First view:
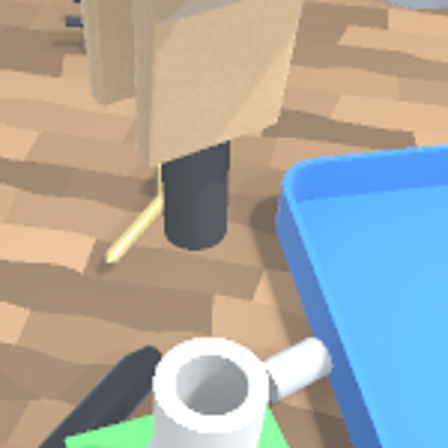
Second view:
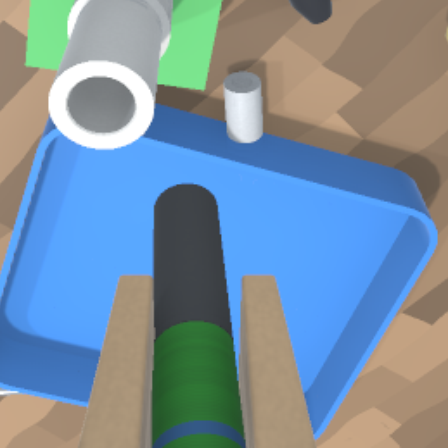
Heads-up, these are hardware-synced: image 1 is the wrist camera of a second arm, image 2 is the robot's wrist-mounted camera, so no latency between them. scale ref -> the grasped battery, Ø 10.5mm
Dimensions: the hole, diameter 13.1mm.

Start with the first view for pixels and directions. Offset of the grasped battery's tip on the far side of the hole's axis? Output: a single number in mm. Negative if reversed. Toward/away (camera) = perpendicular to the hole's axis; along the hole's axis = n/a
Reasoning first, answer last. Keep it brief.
The first view: tip at (195,230), hole at (211,383)
The second view: tip at (185,207), hole at (101,106)
Let g be the gap along the axis, d the offset away from the first view's camera, and s the offset to the right in the first view
s ≈ -5.0 mm
In the first view it looks 25.2 mm out along the axis: 0.57 g + 0.82 d + 0.03 s = 25.2
In the second view it looks 17.2 mm across the axis (right is positive): 0.94 d - 0.33 s = 17.2
Solving: g = 20.7 mm, d = 16.5 mm
Answer: 16.5
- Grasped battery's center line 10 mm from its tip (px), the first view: (195,182)
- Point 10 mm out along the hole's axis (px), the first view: (215,348)
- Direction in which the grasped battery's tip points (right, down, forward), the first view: [0.05, 0.63, 0.78]
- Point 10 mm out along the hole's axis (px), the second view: (93,140)
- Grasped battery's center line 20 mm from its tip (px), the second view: (191,318)
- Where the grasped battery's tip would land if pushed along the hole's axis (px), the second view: (187,127)
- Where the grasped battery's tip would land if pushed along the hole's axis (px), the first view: (190,309)
